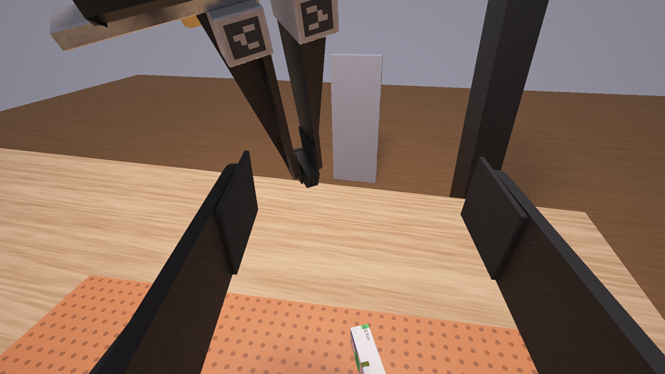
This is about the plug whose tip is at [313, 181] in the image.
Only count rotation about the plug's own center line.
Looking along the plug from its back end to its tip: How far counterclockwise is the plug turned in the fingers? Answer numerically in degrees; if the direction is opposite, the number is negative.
+13
